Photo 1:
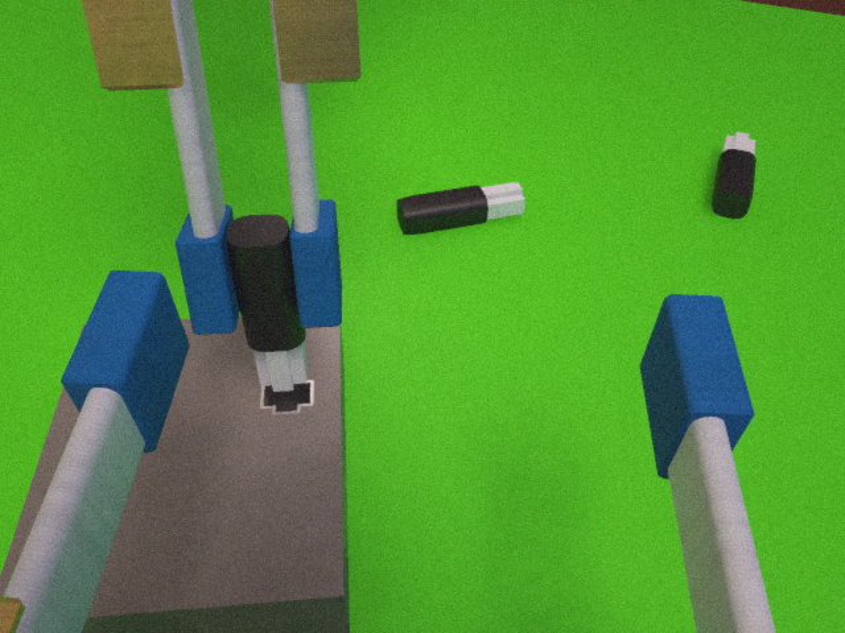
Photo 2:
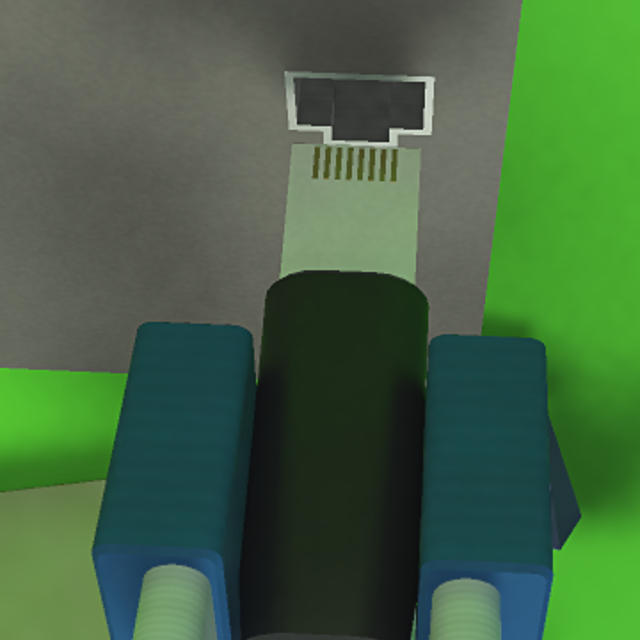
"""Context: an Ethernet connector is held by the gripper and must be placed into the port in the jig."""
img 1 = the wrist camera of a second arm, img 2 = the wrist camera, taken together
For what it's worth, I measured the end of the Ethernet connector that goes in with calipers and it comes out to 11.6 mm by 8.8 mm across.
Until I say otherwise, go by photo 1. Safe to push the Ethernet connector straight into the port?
Yes. It's lined up and straight, so slide it straight in.

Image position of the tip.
[284, 375]

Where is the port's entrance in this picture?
[287, 394]

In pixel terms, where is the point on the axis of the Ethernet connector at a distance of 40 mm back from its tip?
[262, 255]

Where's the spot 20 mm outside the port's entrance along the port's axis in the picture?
[277, 341]

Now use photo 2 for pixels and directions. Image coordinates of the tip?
[357, 165]

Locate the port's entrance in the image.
[359, 103]

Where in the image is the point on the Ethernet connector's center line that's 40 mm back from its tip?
[329, 574]

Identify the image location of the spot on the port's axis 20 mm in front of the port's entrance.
[347, 285]

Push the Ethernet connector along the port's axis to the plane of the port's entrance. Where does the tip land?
[361, 102]

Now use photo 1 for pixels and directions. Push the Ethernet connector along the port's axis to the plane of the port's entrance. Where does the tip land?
[287, 393]
